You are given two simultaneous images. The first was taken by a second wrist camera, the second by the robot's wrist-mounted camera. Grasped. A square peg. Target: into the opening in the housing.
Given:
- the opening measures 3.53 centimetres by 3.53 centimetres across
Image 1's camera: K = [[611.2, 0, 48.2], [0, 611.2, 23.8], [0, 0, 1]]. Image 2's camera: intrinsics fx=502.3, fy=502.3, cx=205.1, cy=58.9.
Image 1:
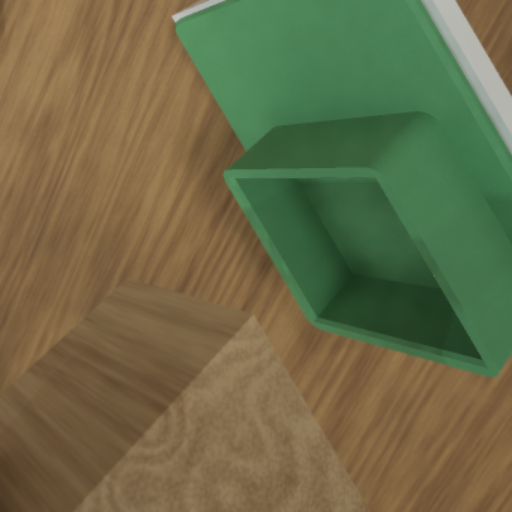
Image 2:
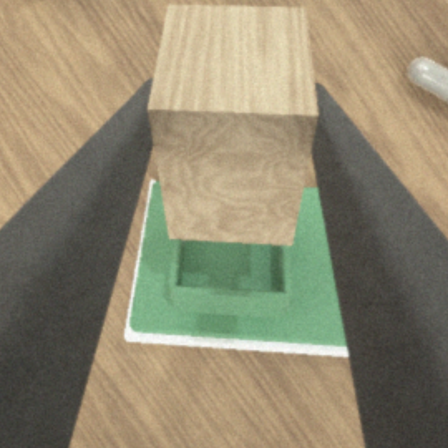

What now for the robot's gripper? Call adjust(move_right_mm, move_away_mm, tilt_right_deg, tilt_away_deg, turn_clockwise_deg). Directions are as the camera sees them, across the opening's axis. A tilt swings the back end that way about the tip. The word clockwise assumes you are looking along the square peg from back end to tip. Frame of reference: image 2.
adjust(0.0, 0.1, 0, 0, 0)

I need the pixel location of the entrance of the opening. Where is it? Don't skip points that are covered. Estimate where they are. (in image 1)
(340, 259)

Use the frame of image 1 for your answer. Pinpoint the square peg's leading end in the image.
(234, 382)

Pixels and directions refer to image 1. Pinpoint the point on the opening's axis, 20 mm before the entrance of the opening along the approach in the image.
(278, 331)

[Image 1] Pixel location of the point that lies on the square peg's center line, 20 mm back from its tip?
(151, 477)

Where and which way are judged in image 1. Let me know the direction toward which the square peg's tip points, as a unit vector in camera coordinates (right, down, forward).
[0.77, -0.46, 0.45]

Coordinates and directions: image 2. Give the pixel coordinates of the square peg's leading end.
(232, 188)

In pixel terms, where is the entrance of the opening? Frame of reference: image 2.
(231, 236)

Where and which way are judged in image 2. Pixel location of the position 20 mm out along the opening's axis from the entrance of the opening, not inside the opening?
(232, 208)

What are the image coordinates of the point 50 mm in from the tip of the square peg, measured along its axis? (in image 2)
(234, 76)

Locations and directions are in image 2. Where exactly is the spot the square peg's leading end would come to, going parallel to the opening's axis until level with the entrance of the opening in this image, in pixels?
(231, 236)

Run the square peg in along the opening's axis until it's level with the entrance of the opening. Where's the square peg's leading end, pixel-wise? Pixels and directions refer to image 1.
(340, 259)
